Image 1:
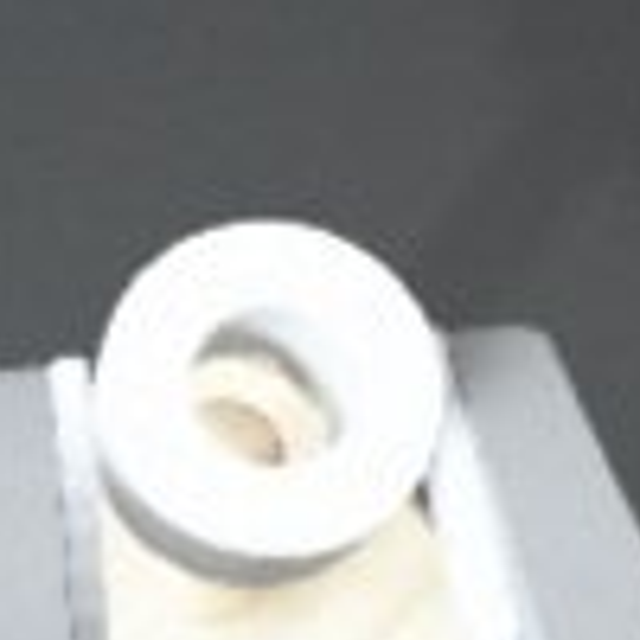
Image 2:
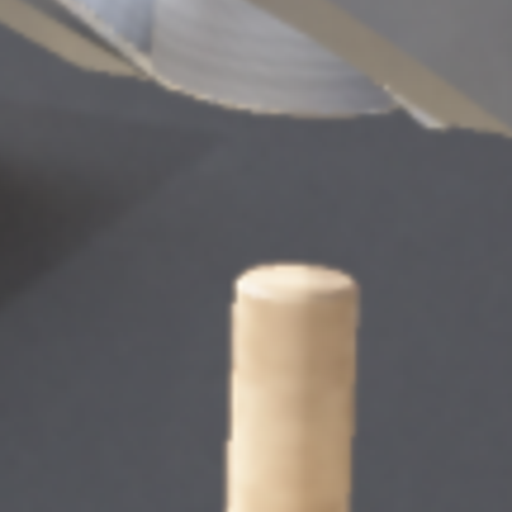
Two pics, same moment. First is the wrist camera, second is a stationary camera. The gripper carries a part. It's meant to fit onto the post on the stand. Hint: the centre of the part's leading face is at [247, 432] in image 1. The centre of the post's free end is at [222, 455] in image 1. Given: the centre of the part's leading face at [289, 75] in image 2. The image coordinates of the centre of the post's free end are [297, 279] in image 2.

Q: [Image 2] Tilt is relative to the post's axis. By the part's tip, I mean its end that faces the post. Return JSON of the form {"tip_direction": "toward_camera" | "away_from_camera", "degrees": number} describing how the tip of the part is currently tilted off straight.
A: {"tip_direction": "away_from_camera", "degrees": 5}

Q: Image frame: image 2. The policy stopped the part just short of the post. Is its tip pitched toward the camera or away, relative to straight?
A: Its tip is pitched away from the camera.

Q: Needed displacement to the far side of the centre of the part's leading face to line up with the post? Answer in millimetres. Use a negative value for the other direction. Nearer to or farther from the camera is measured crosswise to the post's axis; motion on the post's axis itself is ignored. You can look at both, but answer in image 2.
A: 2.4

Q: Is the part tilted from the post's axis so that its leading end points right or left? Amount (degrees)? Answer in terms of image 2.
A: 3° left

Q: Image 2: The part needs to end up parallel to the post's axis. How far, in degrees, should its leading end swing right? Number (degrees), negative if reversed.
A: 3

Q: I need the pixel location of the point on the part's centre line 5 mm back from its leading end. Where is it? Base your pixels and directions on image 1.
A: [263, 404]

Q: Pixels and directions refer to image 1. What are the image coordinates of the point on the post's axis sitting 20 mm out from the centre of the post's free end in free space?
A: [236, 331]

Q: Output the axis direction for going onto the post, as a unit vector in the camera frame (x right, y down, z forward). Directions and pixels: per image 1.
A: [-0.03, 0.31, 0.95]

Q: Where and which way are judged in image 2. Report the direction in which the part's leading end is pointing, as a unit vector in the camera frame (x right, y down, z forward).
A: [-0.01, 0.94, 0.34]

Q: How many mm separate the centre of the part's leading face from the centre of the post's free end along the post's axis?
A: 12.2 mm

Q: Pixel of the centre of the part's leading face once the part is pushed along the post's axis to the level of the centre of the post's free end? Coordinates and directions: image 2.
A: [281, 289]

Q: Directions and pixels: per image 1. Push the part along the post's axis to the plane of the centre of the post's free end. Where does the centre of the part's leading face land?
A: [238, 499]
